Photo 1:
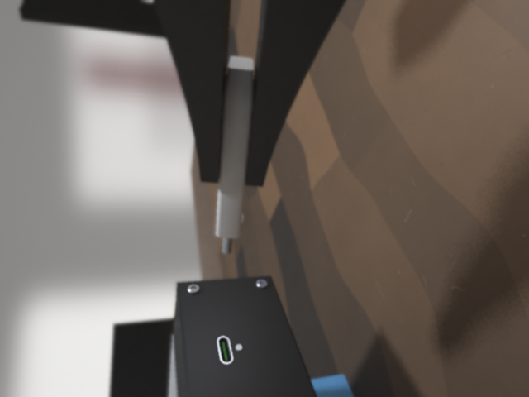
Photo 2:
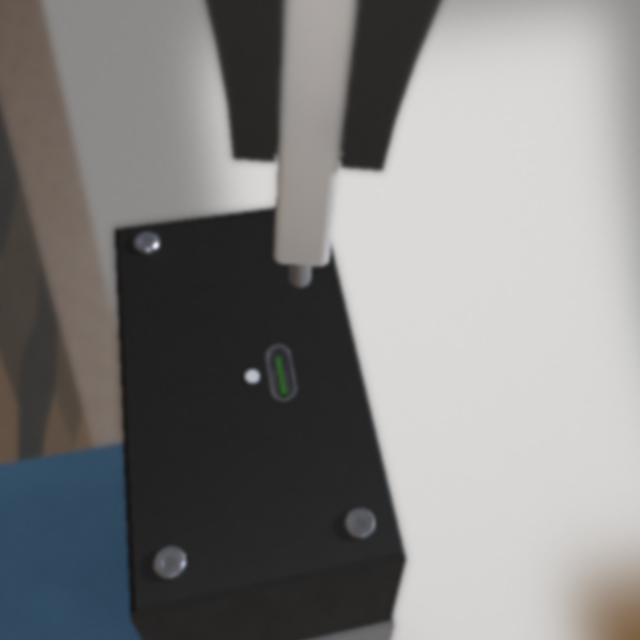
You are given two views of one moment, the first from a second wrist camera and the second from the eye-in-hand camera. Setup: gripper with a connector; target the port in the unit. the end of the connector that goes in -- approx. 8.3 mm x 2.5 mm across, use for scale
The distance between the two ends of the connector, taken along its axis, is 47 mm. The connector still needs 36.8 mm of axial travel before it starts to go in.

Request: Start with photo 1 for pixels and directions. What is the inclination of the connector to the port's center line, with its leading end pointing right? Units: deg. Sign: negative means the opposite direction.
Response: 3
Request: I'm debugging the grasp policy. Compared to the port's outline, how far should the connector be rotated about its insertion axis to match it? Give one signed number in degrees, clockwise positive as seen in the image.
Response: -13°
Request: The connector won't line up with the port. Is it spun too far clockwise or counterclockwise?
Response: It's spun 13° too far clockwise.
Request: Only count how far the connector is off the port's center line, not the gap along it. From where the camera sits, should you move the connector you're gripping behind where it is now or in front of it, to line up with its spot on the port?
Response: In front
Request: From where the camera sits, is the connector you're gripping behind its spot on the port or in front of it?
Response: Behind
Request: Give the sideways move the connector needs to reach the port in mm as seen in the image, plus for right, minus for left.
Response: +4.1 mm
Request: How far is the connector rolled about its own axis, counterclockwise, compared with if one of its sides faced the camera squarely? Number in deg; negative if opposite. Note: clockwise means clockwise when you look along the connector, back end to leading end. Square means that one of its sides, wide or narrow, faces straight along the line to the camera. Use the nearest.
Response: 0
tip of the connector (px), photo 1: (227, 244)
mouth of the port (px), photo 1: (224, 349)
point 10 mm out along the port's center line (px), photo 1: (228, 328)
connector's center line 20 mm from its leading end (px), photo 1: (232, 179)
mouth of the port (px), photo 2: (281, 372)
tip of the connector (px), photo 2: (301, 259)
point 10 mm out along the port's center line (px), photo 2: (279, 338)
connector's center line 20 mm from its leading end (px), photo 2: (310, 139)
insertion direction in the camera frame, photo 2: [-0.07, 0.64, 0.76]
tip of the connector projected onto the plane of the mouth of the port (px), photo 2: (303, 405)
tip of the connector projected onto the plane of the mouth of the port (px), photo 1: (214, 333)
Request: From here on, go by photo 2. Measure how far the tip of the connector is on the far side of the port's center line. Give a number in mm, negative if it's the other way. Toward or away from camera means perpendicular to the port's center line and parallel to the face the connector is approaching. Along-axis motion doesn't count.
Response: -5.8
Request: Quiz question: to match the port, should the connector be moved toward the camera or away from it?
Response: Away from it
